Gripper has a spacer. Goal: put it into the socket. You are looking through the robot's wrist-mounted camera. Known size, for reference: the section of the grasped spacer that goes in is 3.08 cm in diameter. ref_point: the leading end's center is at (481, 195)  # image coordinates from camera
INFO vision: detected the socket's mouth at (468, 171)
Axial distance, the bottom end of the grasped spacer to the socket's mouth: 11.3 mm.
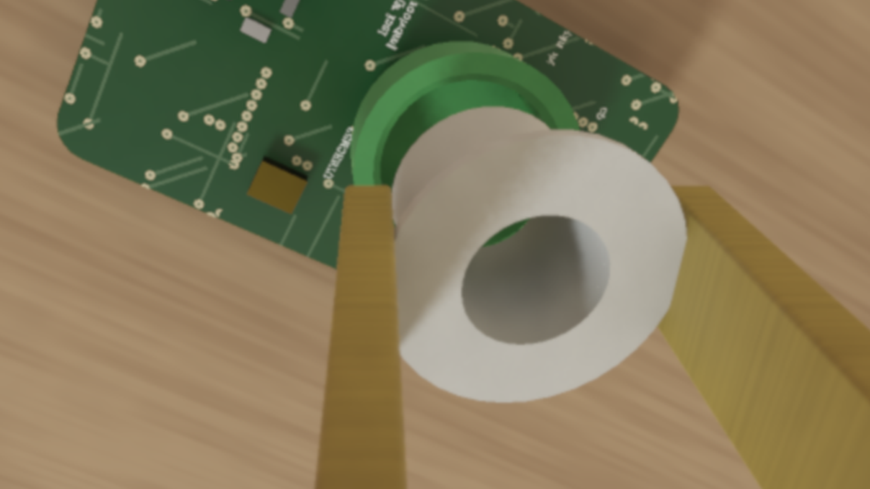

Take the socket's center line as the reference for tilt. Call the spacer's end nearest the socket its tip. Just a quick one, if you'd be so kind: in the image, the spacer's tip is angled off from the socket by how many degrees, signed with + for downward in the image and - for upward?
-6°
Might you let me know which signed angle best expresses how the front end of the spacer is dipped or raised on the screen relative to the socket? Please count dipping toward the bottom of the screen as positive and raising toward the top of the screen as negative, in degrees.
-6°
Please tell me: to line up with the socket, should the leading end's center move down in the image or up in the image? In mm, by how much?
up, 0.7 mm
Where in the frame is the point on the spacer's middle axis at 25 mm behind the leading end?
(529, 273)
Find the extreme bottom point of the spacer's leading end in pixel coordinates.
(474, 272)
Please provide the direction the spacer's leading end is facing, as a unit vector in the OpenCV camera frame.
[-0.13, -0.48, 0.87]
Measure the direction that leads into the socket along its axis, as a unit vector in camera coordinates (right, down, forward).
[-0.06, -0.39, 0.92]
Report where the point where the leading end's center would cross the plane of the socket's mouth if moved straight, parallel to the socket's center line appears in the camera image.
(469, 174)
